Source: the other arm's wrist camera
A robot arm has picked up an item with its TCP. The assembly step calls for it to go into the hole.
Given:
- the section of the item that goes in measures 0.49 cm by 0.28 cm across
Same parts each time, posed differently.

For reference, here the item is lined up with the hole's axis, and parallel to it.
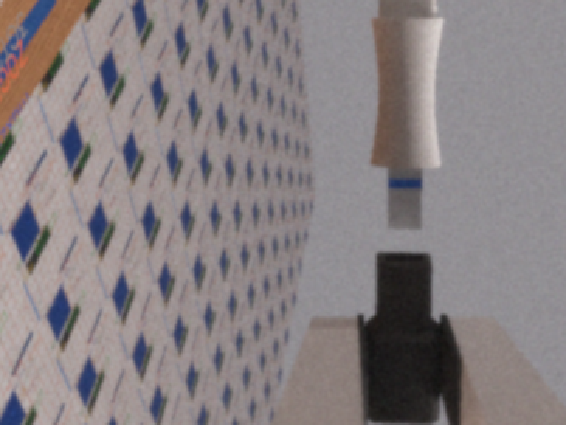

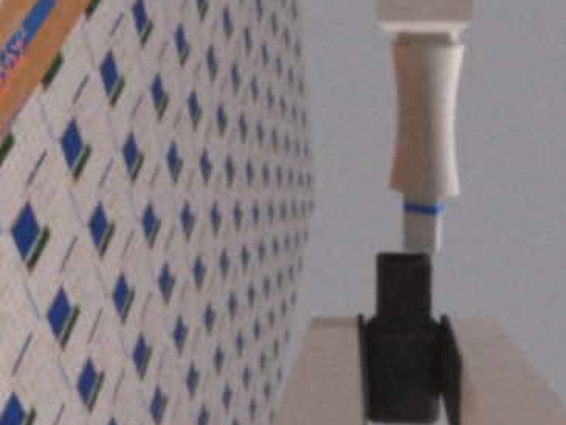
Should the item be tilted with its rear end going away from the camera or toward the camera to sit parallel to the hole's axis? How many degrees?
Away, 8°
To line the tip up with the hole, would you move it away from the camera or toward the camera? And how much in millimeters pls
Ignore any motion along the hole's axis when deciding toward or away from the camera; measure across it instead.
Away, 1 mm
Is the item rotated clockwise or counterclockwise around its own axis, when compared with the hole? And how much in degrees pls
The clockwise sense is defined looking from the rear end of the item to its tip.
Clockwise, 20°
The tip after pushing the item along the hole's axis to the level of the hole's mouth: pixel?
(421, 261)

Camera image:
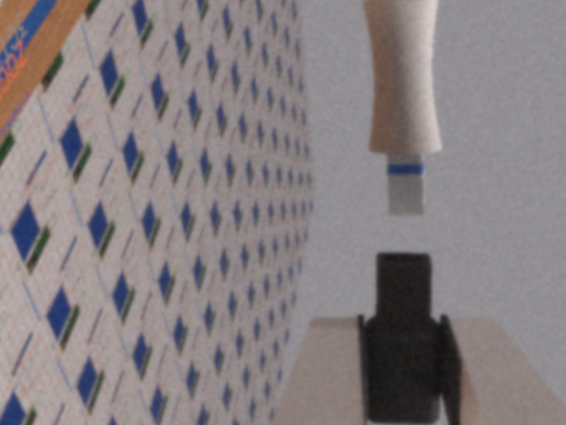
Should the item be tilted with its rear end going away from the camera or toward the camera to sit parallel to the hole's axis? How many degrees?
Away, 5°
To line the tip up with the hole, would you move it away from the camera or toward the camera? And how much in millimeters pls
Away, 3 mm
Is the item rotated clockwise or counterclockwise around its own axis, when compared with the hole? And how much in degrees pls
Clockwise, 5°
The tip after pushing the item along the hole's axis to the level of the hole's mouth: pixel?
(406, 264)

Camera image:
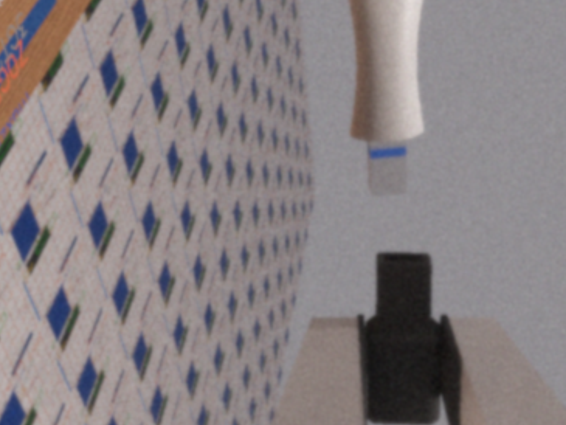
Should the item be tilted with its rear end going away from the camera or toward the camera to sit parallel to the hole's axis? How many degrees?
Away, 17°
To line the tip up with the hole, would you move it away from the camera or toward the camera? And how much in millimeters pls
Away, 4 mm
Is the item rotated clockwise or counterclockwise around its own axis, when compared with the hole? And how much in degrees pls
Counterclockwise, 11°
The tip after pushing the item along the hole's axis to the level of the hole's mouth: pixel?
(386, 264)

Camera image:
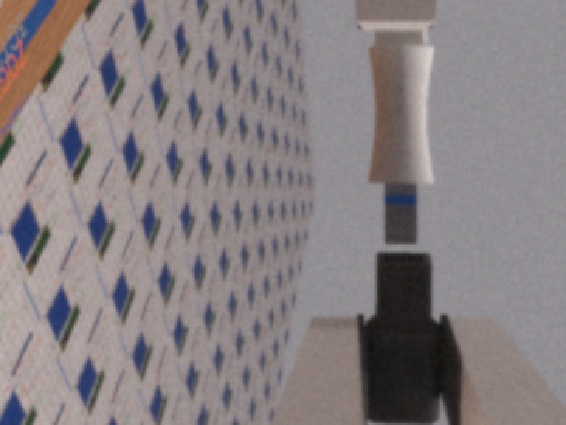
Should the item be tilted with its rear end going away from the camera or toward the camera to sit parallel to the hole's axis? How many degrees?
Toward, 12°
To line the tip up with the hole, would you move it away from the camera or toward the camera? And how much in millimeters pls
Toward, 6 mm
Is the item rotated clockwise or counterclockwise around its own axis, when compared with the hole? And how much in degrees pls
Counterclockwise, 3°
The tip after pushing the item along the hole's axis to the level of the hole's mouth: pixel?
(400, 246)
